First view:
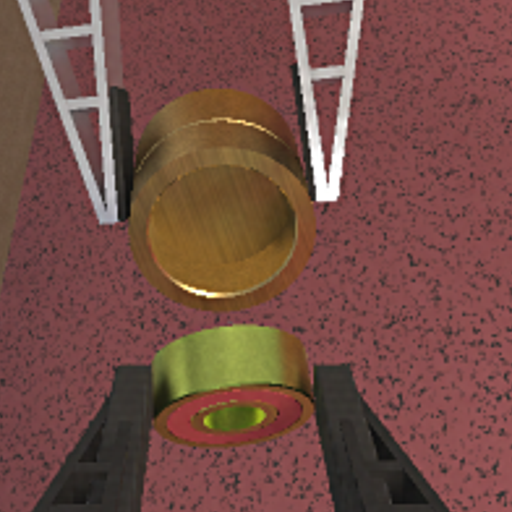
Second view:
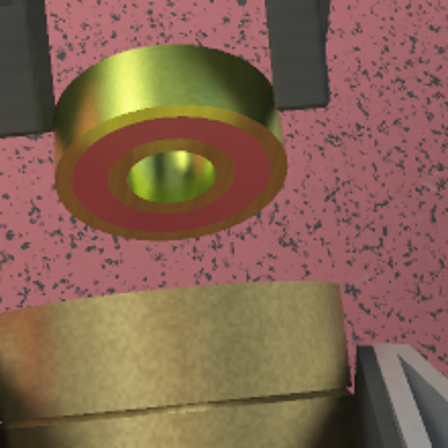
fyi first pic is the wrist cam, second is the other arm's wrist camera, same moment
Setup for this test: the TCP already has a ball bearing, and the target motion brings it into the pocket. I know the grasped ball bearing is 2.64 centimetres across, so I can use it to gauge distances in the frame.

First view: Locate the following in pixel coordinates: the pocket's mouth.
(222, 232)
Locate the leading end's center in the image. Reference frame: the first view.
(228, 361)
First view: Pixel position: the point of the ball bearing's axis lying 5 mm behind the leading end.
(232, 393)
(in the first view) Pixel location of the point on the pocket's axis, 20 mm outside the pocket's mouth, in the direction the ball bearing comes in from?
(228, 310)
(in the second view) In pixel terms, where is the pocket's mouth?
(165, 304)
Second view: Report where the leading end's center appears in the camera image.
(171, 177)
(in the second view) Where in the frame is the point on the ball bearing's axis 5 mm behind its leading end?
(168, 142)
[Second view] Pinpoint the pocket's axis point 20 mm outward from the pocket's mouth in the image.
(146, 108)
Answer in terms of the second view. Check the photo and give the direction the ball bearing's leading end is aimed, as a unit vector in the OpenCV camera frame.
[0.08, 0.78, -0.62]
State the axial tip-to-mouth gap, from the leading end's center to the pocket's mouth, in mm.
15 mm
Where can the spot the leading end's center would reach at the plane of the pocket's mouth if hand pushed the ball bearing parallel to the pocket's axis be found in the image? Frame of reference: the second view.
(184, 312)
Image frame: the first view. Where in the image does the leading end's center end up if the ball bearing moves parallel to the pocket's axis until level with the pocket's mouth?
(224, 298)
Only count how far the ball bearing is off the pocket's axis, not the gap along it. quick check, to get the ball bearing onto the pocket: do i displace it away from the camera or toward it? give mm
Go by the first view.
toward the camera, 14 mm
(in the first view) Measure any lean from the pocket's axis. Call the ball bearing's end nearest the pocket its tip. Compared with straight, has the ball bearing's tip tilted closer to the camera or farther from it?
Closer to the camera.
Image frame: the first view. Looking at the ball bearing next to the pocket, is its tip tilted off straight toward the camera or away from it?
Its tip is tilted off toward the camera.
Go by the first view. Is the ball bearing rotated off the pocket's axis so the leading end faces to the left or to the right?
left
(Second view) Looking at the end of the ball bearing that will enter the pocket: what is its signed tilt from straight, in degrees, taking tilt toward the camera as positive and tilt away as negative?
25°
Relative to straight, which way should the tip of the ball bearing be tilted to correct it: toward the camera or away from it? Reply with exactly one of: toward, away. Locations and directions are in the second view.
away
